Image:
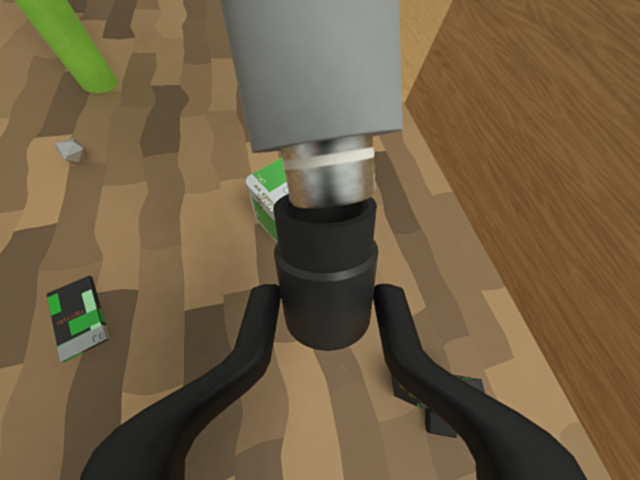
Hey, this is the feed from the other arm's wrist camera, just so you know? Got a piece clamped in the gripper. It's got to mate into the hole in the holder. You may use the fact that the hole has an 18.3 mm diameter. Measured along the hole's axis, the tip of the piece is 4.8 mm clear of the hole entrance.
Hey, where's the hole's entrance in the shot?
(324, 203)

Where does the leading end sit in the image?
(332, 197)

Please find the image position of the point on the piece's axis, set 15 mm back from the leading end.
(321, 109)

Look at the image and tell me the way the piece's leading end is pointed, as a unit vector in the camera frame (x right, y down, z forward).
[0.14, 0.93, 0.35]

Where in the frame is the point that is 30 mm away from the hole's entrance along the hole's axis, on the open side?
(320, 34)

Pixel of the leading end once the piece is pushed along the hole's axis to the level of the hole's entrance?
(332, 220)

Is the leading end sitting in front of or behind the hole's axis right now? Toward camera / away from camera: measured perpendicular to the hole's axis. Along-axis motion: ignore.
in front

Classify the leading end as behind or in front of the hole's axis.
in front

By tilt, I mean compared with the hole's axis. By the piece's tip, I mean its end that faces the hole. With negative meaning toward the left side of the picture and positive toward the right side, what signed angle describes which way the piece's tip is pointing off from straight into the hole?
+6.3°

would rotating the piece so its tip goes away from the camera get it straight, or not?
yes

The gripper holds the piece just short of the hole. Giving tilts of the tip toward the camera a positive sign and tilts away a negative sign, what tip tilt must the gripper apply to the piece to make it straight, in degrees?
-11.0°
